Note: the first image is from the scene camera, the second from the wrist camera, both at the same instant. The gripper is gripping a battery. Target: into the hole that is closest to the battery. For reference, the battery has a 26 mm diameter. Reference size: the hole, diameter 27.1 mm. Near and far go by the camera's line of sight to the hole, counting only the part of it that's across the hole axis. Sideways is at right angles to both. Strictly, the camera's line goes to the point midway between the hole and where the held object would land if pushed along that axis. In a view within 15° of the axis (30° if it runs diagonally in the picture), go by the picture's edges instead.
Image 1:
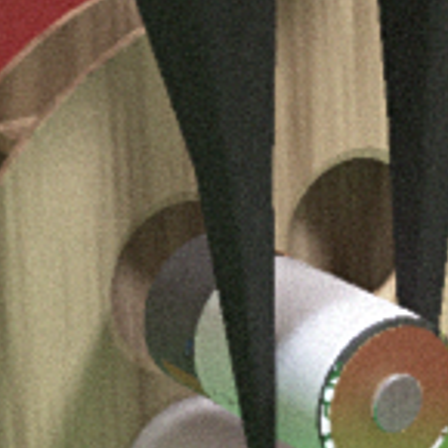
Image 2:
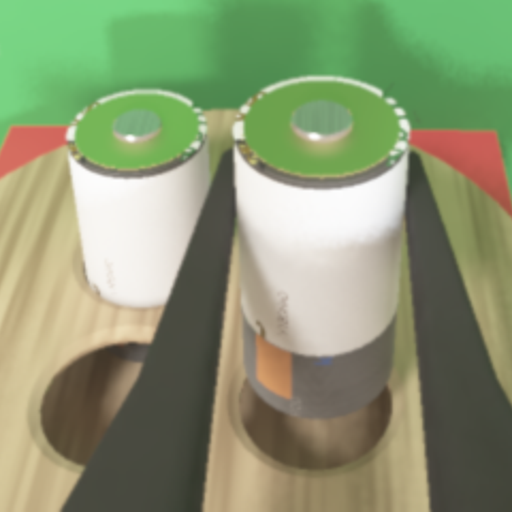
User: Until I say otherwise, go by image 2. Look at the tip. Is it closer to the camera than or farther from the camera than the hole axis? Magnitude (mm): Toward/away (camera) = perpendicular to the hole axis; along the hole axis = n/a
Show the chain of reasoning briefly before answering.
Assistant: Image 2: tip at (318, 355), hole at (316, 396)
Image 1: tip at (210, 307), hole at (184, 282)
Let g be the gap along the axis, d the offset away from image 2's camera, and s the offset to the right in image 2
s ≈ 0.4 mm
In image 2 it looks 6.5 mm out along the axis: 0.62 g + 0.79 d = 6.5
In image 1 it looks 1.8 mm across the axis (down is positive): 0.81 d + 0.59 s = 1.8
Solving: g = 8.0 mm, d = 1.9 mm
Answer: 1.9 mm farther
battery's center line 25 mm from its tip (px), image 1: (298, 352)
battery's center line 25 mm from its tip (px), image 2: (320, 249)
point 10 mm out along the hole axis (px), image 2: (316, 357)
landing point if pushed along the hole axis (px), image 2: (318, 387)
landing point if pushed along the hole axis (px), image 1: (183, 293)
